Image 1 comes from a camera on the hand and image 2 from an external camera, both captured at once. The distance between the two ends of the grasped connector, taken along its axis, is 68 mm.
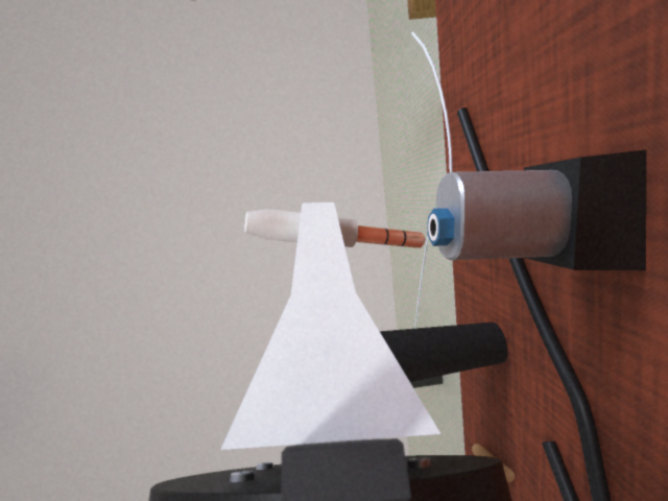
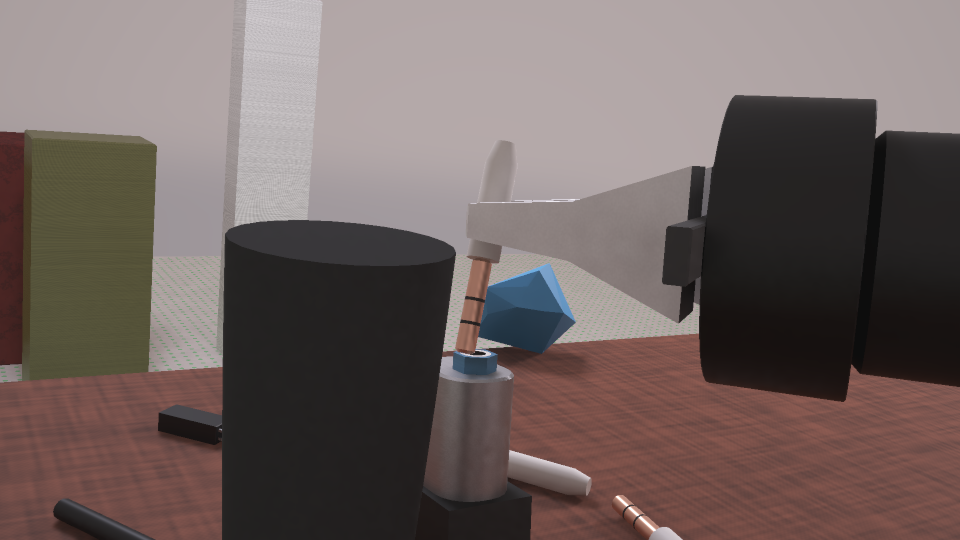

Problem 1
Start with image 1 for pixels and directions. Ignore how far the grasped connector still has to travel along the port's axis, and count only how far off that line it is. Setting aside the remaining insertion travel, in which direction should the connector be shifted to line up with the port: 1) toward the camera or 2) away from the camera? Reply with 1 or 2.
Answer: 1
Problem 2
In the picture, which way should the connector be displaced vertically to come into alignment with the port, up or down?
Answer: Up
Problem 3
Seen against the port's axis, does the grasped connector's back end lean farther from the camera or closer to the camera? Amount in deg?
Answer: 15° closer
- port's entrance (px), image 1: (433, 227)
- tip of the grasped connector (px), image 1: (421, 240)
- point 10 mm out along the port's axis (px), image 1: (406, 228)
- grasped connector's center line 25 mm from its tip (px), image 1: (364, 234)
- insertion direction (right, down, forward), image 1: [1.00, -0.04, 0.06]
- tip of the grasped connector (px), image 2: (464, 353)
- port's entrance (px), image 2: (475, 353)
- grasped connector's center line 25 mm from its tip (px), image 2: (479, 275)
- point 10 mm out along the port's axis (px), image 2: (477, 322)
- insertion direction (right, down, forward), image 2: [-0.06, 0.99, 0.12]
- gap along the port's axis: 1.8 mm
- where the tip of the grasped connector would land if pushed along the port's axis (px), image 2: (464, 358)
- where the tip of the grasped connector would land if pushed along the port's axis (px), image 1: (426, 240)
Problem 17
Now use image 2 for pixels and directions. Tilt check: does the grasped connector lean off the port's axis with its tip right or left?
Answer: left
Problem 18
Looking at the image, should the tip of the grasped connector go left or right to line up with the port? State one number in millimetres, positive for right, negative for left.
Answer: 3.5
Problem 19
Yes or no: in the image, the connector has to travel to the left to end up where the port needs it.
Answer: No
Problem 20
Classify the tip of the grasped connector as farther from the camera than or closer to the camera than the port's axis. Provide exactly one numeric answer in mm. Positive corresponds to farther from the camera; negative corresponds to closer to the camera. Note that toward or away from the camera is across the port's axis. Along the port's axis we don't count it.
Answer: -8.8
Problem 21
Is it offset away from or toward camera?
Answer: Toward
